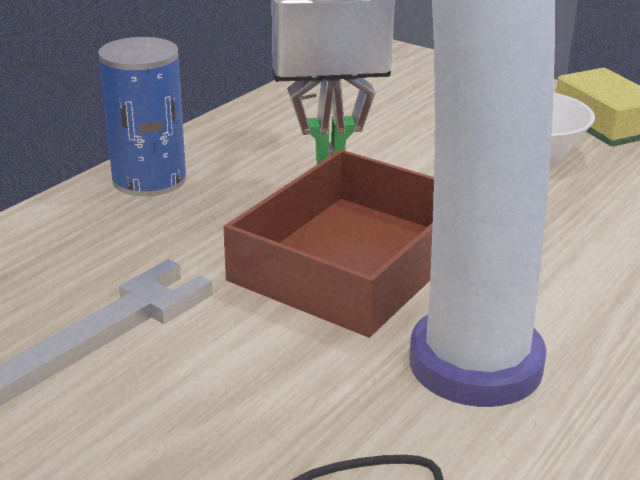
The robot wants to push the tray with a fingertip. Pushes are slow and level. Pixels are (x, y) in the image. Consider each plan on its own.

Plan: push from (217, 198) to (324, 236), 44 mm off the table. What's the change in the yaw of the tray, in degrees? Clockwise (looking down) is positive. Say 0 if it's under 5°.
-32

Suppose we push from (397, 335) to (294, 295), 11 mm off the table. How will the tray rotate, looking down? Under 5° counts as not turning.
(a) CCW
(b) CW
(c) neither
b

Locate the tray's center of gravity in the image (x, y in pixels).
(353, 242)
